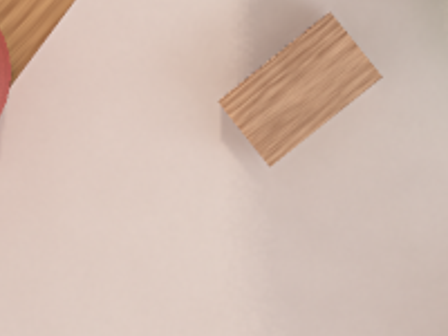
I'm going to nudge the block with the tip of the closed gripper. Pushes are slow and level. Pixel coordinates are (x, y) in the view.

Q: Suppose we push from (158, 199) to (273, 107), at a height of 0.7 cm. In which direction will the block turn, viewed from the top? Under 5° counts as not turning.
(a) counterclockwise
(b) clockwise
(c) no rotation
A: c
